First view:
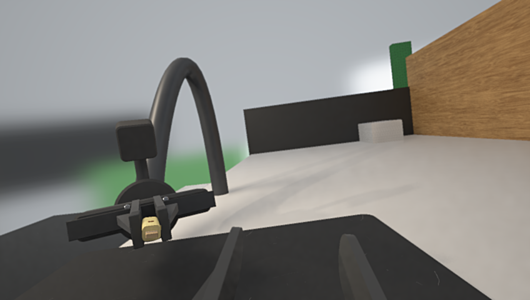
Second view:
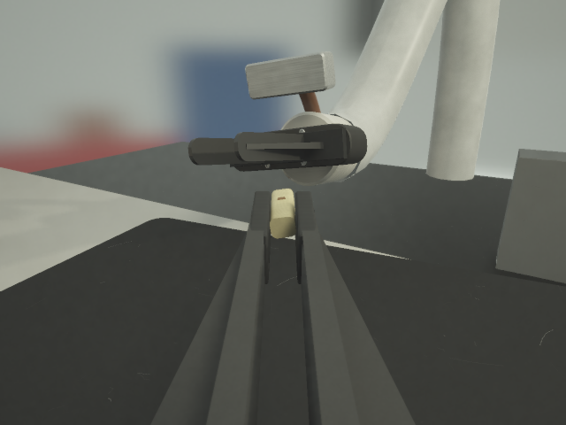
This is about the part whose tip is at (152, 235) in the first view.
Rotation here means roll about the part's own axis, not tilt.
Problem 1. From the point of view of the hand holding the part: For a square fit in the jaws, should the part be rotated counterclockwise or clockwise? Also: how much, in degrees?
8.1 degrees clockwise
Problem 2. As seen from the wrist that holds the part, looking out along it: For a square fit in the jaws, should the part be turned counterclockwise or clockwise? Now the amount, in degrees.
8.1 degrees clockwise
